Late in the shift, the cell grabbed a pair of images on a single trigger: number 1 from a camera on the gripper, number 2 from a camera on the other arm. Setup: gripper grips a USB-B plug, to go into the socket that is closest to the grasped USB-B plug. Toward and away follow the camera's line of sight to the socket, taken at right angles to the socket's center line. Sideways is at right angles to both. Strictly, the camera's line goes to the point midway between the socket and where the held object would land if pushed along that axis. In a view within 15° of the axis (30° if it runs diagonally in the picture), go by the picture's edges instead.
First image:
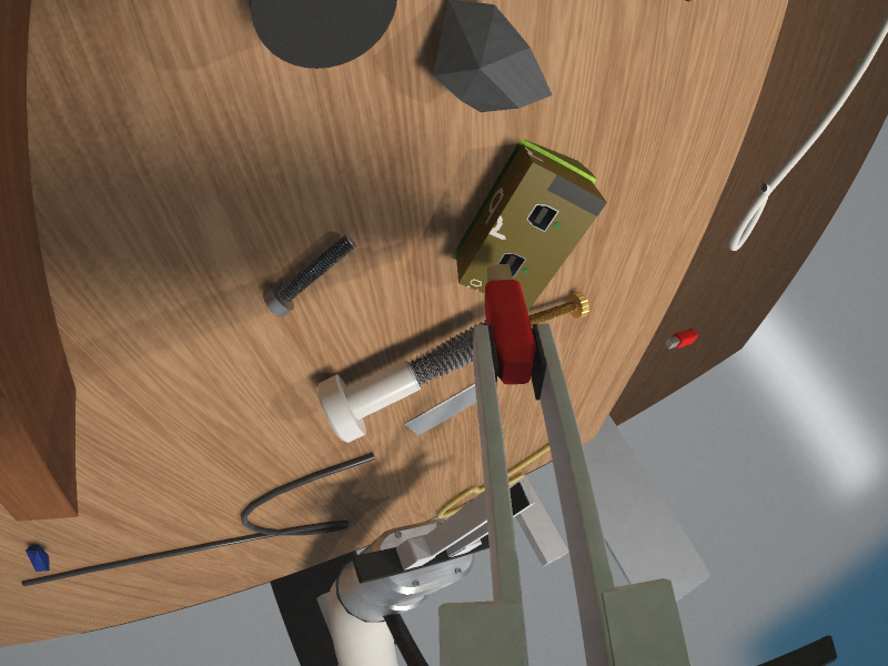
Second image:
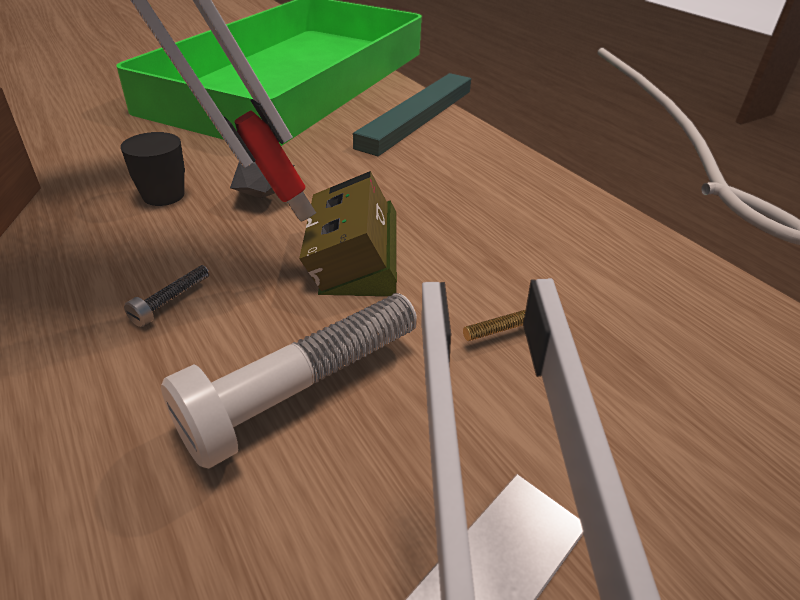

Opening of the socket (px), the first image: (510, 264)
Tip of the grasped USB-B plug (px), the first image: (497, 273)
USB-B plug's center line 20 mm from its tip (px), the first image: (505, 310)
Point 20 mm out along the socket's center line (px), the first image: (518, 297)
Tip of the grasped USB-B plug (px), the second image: (306, 215)
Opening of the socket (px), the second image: (330, 227)
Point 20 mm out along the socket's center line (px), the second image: (307, 188)
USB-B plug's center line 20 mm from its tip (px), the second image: (281, 175)
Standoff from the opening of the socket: 0.95 cm
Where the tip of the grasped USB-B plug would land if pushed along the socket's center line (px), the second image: (317, 232)
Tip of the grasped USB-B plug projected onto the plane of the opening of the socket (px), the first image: (494, 258)
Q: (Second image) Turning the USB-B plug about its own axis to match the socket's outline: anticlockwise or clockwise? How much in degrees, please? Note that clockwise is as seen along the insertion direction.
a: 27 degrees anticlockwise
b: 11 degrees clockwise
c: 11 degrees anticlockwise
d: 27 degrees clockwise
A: d
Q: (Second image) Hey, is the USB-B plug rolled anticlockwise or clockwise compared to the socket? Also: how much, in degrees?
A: 27 degrees anticlockwise
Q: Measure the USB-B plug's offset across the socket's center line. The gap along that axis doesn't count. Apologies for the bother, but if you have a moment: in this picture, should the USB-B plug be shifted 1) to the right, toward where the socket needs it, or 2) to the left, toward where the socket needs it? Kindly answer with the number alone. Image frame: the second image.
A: 1
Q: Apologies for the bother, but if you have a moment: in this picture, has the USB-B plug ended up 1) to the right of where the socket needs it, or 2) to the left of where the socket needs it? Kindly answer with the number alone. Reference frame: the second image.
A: 2
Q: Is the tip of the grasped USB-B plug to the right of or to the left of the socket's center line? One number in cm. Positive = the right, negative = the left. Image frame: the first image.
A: -0.50
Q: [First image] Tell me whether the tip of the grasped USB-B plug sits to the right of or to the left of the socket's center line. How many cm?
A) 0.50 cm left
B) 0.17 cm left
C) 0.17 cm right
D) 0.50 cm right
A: A
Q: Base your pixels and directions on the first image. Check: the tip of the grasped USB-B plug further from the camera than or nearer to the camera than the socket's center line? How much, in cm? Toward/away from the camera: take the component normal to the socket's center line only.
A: 0.37 cm nearer
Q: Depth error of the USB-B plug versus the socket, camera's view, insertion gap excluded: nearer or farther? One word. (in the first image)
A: nearer
